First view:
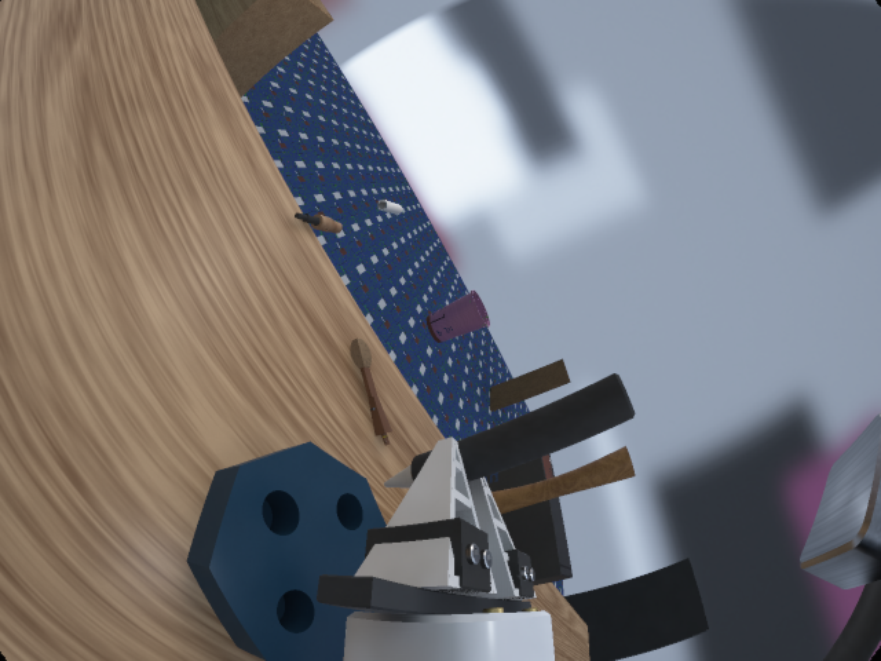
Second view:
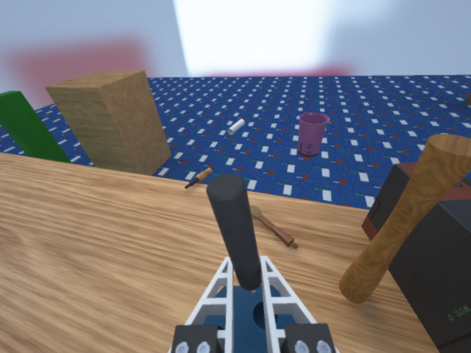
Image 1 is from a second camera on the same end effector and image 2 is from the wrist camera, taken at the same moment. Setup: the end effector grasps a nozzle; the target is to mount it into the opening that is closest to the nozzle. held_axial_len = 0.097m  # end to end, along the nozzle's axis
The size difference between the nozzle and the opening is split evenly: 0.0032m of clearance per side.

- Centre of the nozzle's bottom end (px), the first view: [385, 484]
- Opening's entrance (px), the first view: [350, 511]
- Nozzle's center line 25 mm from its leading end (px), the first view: [435, 470]
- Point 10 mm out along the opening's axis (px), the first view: [366, 509]
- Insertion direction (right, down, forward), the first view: [-0.87, 0.39, 0.32]
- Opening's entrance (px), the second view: [265, 314]
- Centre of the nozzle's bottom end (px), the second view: [253, 290]
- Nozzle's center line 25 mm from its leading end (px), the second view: [249, 273]
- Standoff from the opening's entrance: 26 mm
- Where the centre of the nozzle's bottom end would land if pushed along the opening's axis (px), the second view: [254, 304]
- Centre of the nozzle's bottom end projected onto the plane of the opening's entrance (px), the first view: [340, 492]
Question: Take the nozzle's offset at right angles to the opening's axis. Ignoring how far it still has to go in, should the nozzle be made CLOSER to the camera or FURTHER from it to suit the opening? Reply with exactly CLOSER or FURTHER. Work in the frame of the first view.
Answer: FURTHER
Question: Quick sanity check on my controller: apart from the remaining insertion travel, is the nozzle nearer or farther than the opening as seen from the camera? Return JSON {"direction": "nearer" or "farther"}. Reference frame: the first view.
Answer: {"direction": "nearer"}
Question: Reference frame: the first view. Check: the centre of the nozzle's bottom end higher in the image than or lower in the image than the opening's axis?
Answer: Higher
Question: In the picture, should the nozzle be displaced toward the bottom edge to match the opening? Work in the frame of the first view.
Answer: Yes
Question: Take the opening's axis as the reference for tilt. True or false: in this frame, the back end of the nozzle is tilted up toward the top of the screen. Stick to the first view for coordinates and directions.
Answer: True
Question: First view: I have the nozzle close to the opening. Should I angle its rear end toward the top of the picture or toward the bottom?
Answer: Bottom
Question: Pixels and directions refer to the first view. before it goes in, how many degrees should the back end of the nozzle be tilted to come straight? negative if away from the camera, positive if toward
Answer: -5°
